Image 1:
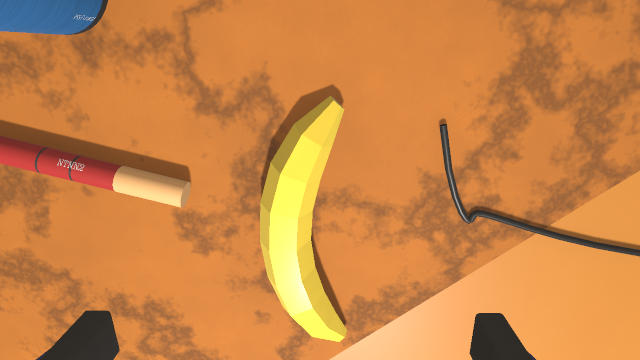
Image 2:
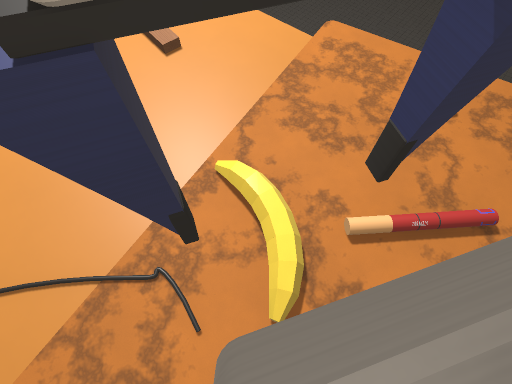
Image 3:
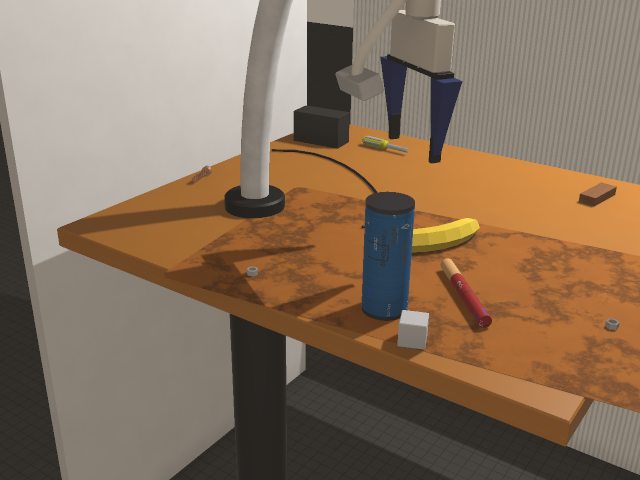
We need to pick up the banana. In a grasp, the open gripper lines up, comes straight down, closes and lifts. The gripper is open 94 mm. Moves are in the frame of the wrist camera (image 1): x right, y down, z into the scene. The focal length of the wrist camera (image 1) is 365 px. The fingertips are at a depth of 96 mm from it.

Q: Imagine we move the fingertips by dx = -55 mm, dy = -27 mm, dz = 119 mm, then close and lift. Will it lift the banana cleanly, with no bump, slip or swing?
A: No.

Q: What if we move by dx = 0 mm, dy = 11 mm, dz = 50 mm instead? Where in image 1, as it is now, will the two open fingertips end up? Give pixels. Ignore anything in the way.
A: (184, 306) and (419, 307)

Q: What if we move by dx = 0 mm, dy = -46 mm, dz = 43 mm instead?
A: (178, 166) and (424, 165)

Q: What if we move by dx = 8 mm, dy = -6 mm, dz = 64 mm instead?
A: (215, 257) and (429, 258)

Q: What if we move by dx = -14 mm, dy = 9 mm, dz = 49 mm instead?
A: (148, 303) and (384, 305)

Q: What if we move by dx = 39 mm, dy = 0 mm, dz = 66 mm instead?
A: (286, 269) and (498, 270)

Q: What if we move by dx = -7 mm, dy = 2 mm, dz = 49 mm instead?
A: (167, 285) and (402, 286)
